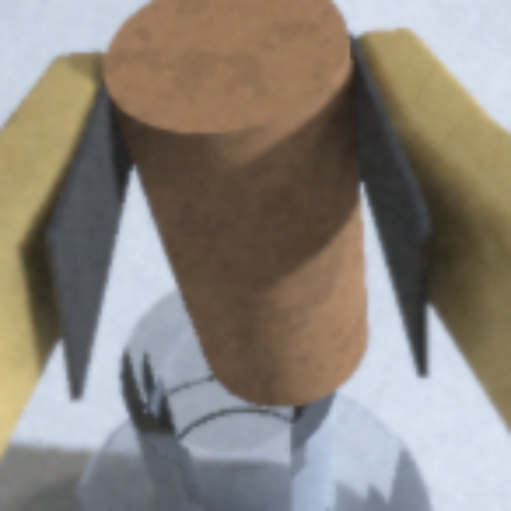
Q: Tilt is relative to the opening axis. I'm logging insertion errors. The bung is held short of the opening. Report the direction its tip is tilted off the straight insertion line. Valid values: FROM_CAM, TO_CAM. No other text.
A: TO_CAM
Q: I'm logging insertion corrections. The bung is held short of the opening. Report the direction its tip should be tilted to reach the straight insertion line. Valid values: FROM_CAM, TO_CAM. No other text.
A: FROM_CAM
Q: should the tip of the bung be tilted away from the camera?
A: yes
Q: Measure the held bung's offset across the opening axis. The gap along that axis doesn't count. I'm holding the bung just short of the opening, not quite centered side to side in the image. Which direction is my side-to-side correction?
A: Leftward.
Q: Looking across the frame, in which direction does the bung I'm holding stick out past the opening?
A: To the right.
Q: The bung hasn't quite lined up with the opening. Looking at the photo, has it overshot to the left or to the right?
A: It has overshot to the right.
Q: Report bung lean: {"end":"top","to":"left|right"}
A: {"end":"top","to":"left"}
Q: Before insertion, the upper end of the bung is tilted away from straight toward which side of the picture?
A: Left
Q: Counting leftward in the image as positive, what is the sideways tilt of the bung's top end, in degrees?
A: 6°
